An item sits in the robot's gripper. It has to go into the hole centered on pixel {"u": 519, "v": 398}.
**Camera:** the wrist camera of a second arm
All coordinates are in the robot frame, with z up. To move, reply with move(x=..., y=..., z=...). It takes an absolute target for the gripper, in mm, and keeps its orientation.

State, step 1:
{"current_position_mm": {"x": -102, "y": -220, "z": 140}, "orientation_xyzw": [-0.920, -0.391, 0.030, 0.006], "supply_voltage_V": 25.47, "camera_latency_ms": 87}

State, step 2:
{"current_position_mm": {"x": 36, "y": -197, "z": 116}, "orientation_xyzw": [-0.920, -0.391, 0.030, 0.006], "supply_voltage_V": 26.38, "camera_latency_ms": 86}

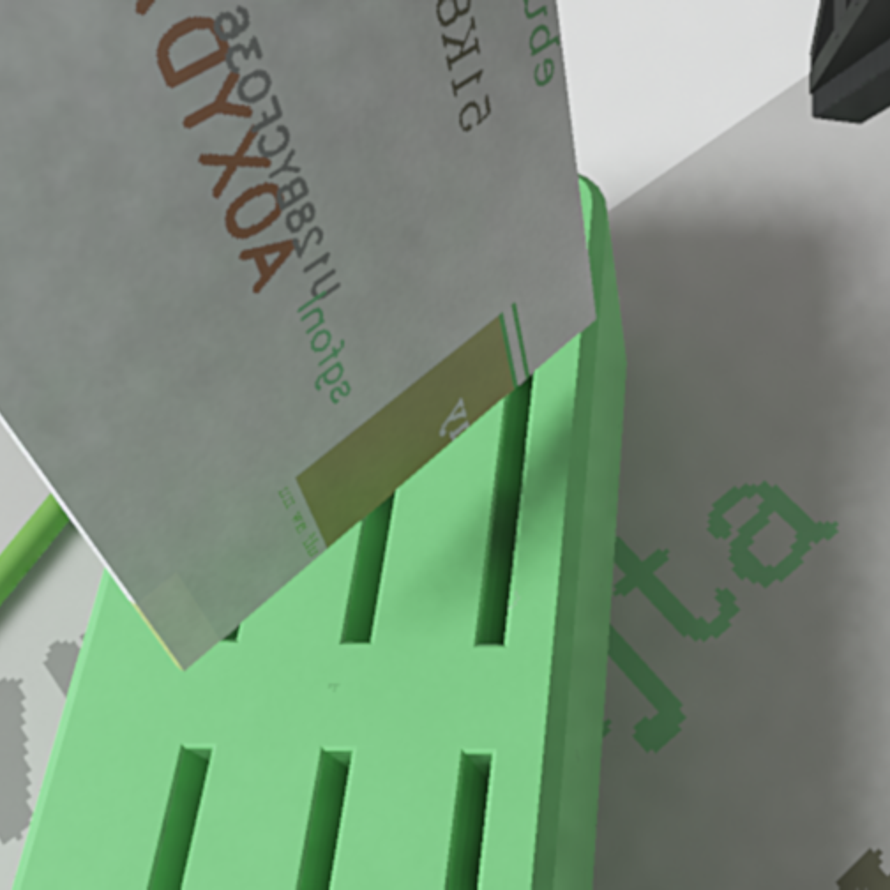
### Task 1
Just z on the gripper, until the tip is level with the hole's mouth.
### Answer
move(x=36, y=-197, z=108)
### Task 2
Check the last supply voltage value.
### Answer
26.38 V
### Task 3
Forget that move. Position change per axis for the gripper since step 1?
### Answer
{"x": 138, "y": 23, "z": -24}
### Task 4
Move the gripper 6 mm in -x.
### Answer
move(x=30, y=-197, z=116)
